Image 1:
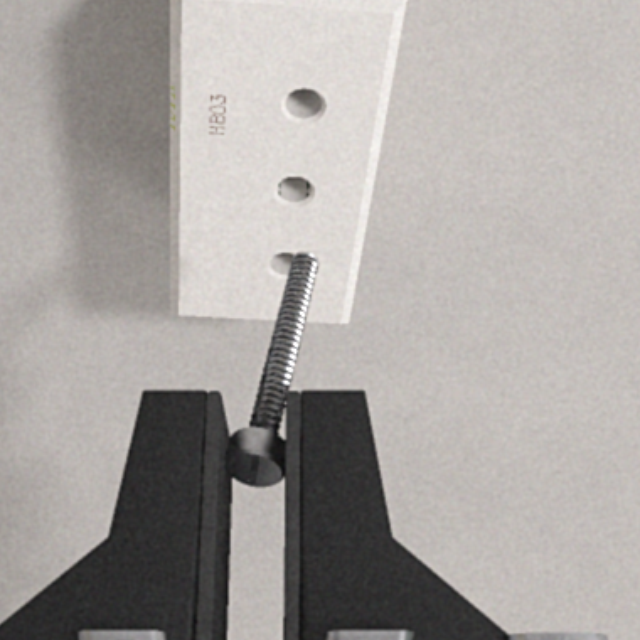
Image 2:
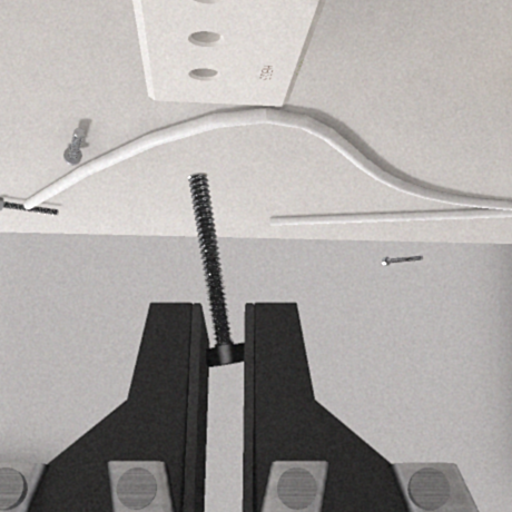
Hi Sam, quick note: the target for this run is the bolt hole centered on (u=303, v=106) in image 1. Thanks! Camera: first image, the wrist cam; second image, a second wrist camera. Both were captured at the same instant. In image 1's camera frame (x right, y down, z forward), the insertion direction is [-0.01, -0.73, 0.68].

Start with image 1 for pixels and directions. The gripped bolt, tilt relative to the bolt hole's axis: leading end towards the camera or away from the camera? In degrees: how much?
2° away
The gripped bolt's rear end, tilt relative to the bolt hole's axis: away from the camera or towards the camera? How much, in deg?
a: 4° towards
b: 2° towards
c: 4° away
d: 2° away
b
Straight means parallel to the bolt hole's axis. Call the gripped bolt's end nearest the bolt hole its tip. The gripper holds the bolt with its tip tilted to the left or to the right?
The tip is tilted to the right.
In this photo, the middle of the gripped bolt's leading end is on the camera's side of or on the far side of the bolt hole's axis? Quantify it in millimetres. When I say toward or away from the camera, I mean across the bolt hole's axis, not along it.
6.5 mm to the far side
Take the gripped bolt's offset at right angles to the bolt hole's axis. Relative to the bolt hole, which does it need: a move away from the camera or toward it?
toward
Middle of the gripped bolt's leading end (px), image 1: [305, 260]
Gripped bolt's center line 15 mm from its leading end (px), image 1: [279, 365]
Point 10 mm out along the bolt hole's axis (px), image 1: [304, 164]
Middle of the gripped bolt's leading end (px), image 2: [197, 174]
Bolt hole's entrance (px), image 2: [204, 74]
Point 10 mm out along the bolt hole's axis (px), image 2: [202, 135]
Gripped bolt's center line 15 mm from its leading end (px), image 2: [213, 276]
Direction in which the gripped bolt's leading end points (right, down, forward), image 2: [-0.16, -0.98, 0.13]
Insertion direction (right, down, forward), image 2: [0.01, -0.99, 0.17]
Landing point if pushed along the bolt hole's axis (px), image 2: [200, 57]
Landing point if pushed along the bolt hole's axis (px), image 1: [304, 150]
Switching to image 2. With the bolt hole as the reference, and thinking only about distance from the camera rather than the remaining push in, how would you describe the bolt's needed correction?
Further from the camera
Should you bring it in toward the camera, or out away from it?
Out away from it
